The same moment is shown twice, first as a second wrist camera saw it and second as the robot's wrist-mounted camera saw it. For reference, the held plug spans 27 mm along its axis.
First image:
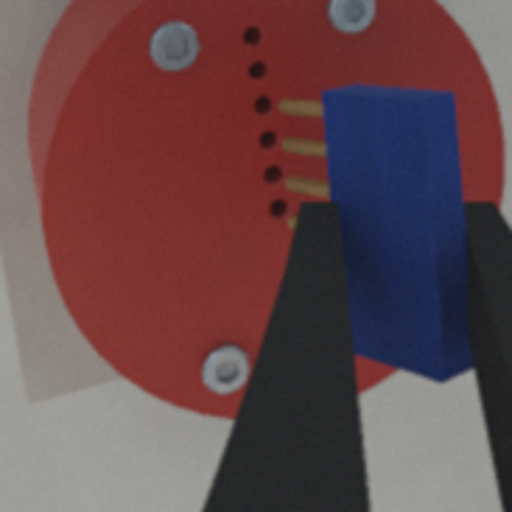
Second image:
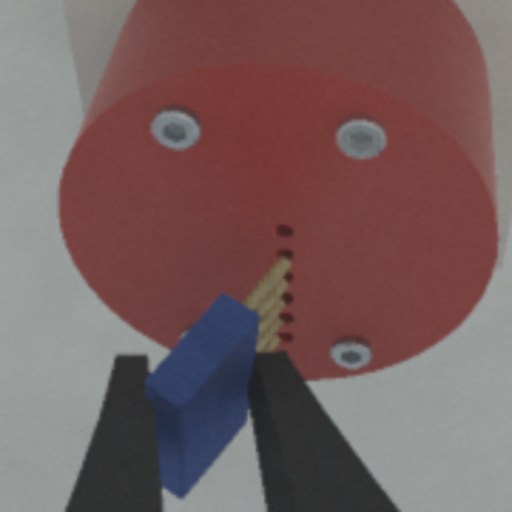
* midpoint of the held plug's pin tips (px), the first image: (292, 202)
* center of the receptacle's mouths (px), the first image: (266, 123)
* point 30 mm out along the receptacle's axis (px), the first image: (333, 196)
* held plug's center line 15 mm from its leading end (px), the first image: (373, 219)
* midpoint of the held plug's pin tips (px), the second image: (278, 311)
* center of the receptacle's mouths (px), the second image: (284, 288)
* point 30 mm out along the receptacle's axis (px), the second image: (256, 445)
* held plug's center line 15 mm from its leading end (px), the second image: (218, 384)
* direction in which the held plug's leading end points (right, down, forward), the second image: [0.65, -0.56, 0.52]
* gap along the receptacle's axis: 11.2 mm
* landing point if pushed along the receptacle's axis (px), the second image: (287, 256)
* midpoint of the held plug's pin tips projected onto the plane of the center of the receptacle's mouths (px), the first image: (270, 175)
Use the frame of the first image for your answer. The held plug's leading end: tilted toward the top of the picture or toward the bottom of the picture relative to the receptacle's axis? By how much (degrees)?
8° down
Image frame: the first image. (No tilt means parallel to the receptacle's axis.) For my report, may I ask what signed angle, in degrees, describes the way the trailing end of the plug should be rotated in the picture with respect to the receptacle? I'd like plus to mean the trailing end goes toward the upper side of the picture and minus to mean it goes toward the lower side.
-8°
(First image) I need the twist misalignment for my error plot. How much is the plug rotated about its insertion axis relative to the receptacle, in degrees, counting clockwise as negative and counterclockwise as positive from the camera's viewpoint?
-8°
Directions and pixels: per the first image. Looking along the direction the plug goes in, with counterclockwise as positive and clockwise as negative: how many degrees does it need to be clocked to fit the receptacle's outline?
8°
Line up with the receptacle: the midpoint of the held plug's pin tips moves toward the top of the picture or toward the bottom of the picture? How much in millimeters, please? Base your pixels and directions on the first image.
7.5 mm up
